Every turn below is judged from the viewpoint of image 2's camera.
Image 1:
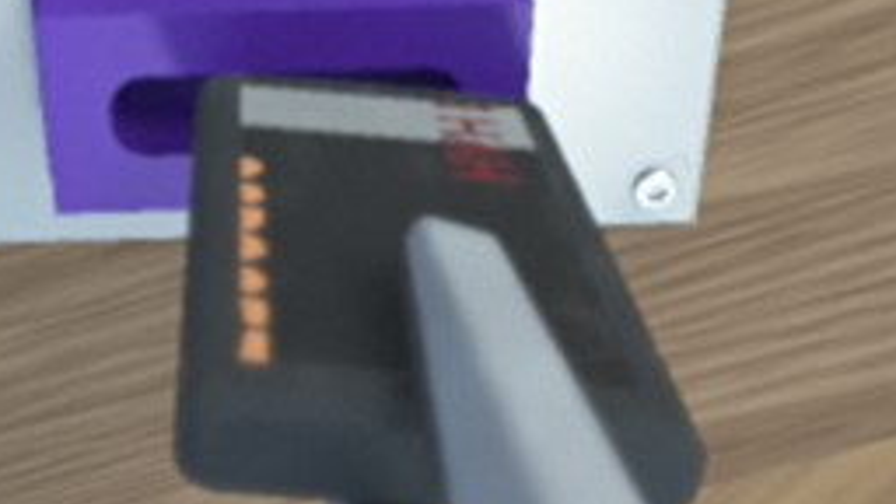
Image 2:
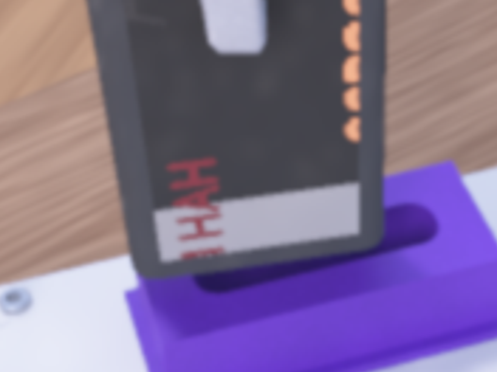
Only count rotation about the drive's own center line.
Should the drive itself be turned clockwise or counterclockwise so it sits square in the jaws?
Clockwise
